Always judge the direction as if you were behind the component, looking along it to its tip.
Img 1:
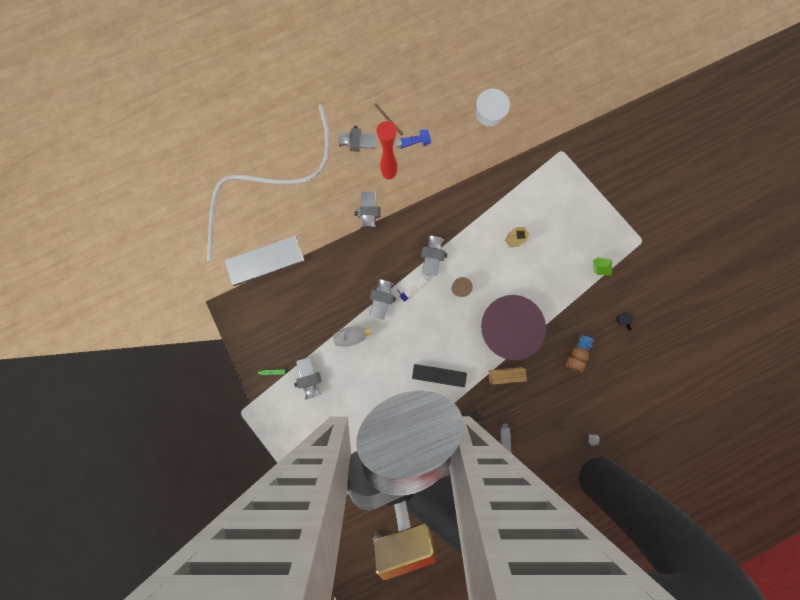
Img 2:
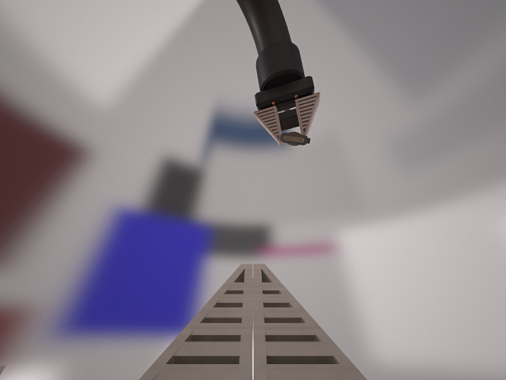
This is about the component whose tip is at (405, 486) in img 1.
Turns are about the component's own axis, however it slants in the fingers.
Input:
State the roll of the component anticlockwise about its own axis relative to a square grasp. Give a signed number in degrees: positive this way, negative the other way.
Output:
+21.4
